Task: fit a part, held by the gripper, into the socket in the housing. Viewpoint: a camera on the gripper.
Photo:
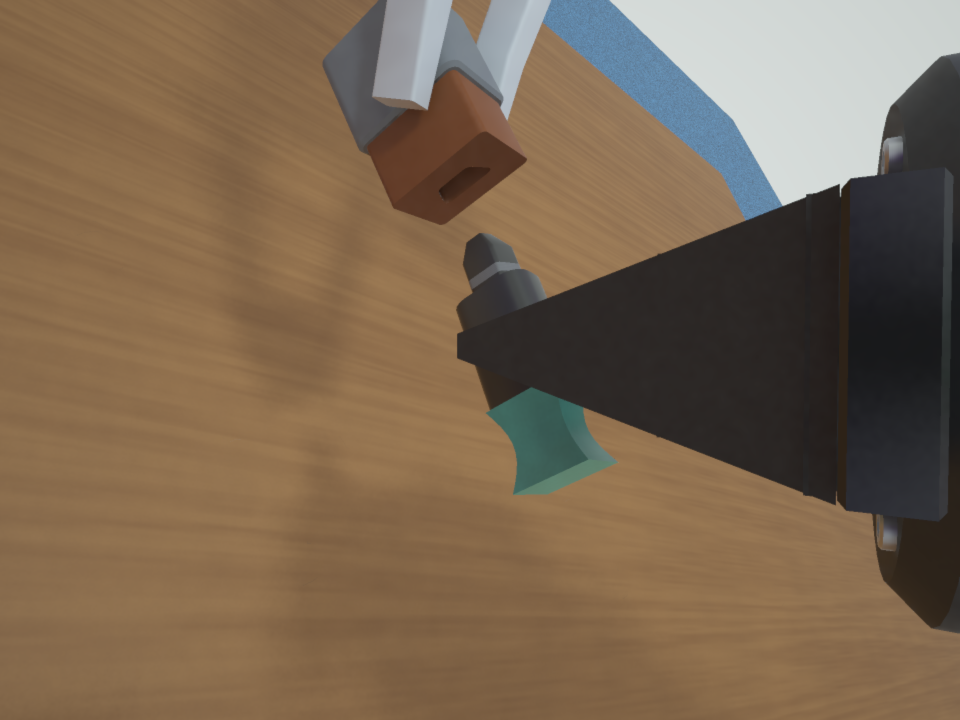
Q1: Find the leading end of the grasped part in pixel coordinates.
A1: (476, 240)

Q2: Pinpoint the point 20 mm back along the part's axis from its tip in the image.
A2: (510, 329)

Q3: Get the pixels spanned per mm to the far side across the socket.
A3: 2.6

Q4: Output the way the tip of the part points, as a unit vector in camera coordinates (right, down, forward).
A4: [-0.30, -0.87, 0.40]

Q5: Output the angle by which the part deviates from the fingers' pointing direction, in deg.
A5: 62

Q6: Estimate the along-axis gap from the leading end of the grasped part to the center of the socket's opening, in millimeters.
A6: 12

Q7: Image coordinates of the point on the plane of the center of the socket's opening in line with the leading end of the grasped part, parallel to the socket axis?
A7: (452, 189)

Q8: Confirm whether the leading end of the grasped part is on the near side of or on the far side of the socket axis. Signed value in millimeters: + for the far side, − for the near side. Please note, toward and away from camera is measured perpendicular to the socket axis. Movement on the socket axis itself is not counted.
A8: 1

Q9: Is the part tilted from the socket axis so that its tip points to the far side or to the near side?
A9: Far side

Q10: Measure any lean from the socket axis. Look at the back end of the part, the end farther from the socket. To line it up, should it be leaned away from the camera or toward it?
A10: Away

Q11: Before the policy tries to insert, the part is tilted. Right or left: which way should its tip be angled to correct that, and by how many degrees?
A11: Left, 4 degrees

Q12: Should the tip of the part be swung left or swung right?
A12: It should be swung left.

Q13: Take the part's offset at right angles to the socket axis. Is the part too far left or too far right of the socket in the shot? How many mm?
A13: Left, 2 mm

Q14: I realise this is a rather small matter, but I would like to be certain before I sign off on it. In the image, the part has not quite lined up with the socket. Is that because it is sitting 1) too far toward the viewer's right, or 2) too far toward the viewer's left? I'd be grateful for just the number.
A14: 2

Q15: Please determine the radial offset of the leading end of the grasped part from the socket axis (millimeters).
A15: 2
